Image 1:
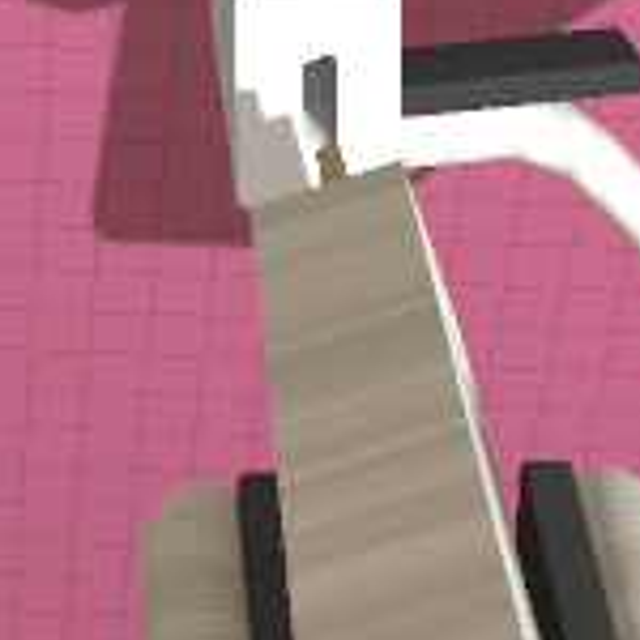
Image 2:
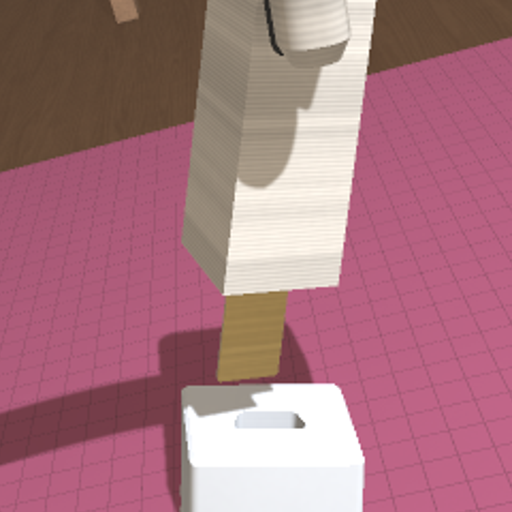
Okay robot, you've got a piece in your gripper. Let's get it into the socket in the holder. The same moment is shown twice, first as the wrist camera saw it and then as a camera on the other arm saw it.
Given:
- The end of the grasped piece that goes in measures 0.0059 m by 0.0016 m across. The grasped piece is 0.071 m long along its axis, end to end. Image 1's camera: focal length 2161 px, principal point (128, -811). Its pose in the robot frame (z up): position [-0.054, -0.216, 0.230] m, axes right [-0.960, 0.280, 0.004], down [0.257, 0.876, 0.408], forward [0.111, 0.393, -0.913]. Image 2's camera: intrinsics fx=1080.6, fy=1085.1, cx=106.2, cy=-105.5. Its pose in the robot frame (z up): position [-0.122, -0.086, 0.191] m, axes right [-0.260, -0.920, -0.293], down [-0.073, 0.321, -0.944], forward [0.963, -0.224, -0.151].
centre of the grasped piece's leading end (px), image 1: (338, 180)
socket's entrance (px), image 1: (319, 101)
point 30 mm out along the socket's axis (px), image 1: (390, 425)
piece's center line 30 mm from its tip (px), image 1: (395, 484)
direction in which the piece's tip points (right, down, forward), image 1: [0.01, -0.03, 1.00]
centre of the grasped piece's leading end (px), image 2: (244, 373)
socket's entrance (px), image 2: (268, 419)
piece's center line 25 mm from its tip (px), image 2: (276, 103)
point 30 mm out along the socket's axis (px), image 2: (276, 103)
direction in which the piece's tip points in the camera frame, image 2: [-0.09, 0.98, 0.15]
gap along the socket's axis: 5.0 mm
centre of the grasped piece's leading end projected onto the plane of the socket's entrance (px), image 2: (243, 424)
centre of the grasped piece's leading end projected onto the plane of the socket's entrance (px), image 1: (328, 135)

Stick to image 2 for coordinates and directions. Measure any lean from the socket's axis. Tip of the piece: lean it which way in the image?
Right

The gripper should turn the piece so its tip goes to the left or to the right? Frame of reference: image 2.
So the tip goes to the right.

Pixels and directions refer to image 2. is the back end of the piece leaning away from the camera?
yes

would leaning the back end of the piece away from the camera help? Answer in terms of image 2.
no

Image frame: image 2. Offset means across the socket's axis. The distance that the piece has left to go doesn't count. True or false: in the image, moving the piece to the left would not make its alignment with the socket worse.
False

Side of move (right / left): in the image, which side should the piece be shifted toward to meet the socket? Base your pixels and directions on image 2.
Right

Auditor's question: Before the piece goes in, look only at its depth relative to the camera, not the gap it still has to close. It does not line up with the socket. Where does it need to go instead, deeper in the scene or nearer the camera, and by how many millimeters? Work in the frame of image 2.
Deeper in the scene, 0.9 mm

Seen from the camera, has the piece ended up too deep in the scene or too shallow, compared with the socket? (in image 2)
Too shallow

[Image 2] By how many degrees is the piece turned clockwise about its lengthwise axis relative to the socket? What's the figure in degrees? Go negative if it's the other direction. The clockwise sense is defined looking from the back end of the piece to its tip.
-18

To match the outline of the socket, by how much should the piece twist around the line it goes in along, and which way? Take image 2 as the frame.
Clockwise, 18°.

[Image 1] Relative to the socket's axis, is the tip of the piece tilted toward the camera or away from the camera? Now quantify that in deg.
away, 6 degrees

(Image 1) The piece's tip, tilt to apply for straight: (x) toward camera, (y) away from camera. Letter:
x

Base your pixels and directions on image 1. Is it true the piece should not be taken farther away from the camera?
Yes
